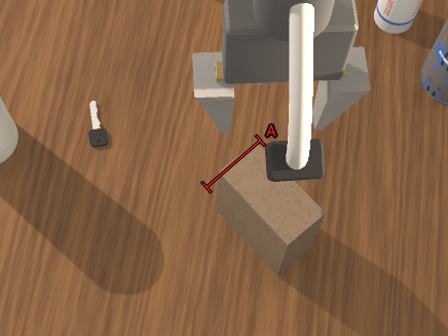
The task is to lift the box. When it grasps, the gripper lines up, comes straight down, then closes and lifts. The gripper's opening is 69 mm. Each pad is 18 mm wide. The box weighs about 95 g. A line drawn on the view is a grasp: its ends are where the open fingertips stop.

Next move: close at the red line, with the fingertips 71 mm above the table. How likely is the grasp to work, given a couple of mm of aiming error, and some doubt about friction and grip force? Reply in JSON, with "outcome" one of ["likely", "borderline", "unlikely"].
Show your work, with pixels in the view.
Open fingertips: (206, 187) and (260, 140)
Way in: clear.
The fingers overlap it by 23 mm from their tips.
Width at the pads: 44 mm
Once gripped, the pads press on it head-on.
Weight: about 95 g
Center of mass: (267, 211), 44 mm horizontally from the middle of where it's gripped
The pads can hold that.
Answer: {"outcome": "likely"}
